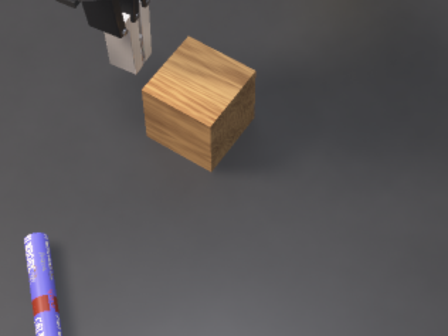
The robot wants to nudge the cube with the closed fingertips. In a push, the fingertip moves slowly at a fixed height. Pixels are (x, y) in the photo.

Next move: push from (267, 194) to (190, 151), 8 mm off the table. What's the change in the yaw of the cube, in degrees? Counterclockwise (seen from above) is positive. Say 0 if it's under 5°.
-23
